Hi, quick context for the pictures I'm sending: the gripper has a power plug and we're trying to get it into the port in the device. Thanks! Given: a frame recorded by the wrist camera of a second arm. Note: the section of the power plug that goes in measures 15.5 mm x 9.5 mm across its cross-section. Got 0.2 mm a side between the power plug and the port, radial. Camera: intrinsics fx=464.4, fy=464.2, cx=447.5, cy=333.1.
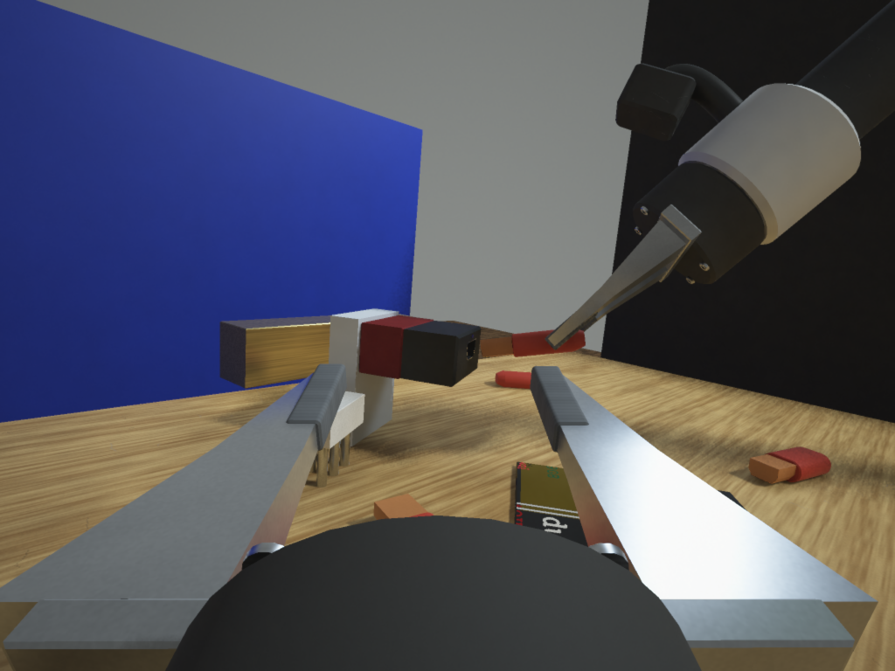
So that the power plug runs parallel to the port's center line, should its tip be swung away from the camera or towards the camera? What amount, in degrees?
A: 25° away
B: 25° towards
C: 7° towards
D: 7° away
D
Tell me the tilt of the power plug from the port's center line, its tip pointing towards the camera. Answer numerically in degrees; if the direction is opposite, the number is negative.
7
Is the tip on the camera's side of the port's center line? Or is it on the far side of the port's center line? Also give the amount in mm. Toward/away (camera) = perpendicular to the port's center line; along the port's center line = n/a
Hard to tell from this view: probably between 0 mm and 10 mm to the far side. A closer look or another angle would help.
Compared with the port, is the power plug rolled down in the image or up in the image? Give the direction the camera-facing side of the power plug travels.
Up
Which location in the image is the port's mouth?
(470, 349)
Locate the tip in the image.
(482, 349)
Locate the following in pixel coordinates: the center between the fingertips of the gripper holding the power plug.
(552, 346)
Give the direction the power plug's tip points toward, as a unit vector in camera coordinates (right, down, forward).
[-0.98, 0.11, 0.17]
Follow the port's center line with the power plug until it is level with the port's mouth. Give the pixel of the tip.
(473, 347)
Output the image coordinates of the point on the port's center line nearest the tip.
(480, 350)
